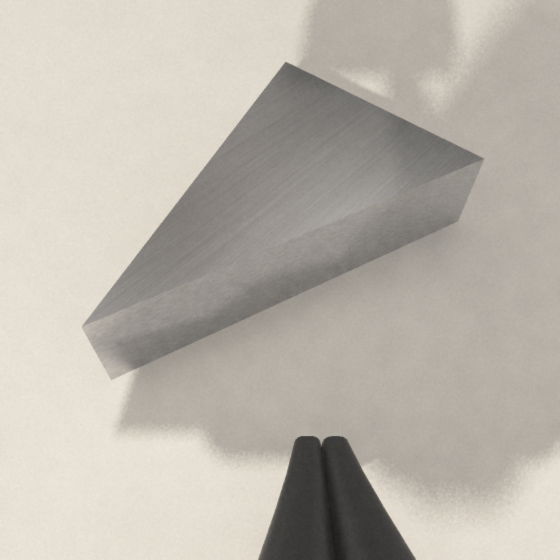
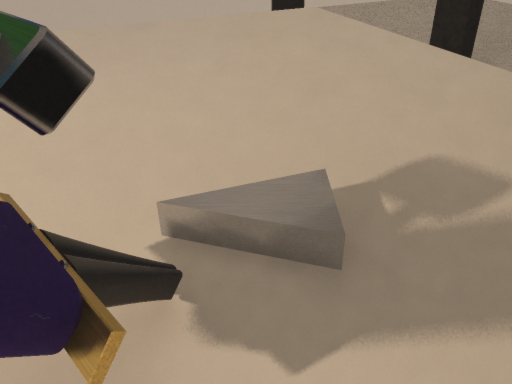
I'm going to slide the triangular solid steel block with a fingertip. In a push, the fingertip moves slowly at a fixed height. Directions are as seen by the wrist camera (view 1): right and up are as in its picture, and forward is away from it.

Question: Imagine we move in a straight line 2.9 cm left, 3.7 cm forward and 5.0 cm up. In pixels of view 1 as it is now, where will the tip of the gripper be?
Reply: (209, 245)

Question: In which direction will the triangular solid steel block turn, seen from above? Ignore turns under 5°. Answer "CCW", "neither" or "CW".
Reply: CW

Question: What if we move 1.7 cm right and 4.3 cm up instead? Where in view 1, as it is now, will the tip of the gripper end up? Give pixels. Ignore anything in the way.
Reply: (398, 267)

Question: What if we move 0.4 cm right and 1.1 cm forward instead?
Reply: (334, 450)
